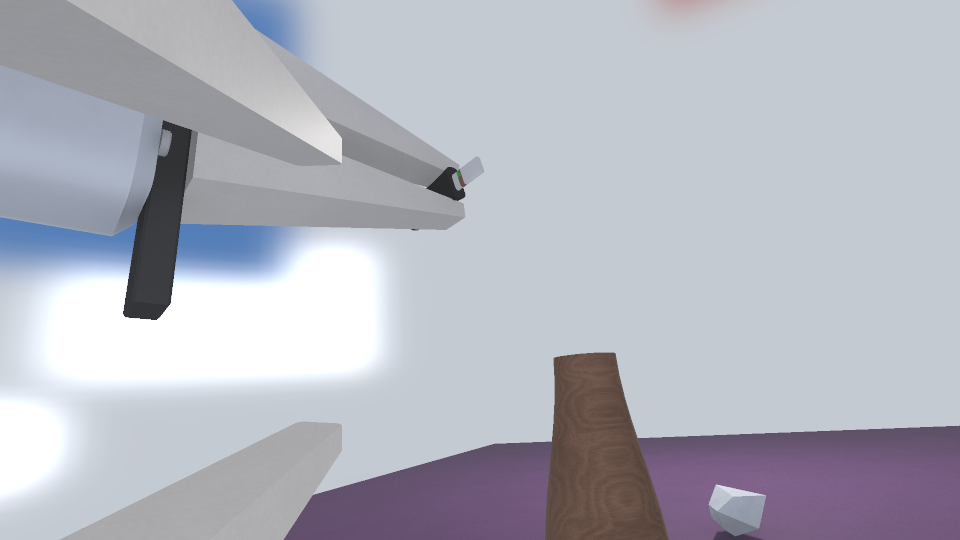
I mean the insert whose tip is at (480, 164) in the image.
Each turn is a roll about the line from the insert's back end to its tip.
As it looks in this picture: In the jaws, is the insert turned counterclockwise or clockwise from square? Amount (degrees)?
16° counterclockwise
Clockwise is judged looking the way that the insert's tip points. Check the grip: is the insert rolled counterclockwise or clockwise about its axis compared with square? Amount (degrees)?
16° clockwise
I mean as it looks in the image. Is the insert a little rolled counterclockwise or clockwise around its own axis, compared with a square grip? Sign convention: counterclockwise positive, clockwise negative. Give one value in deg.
+16
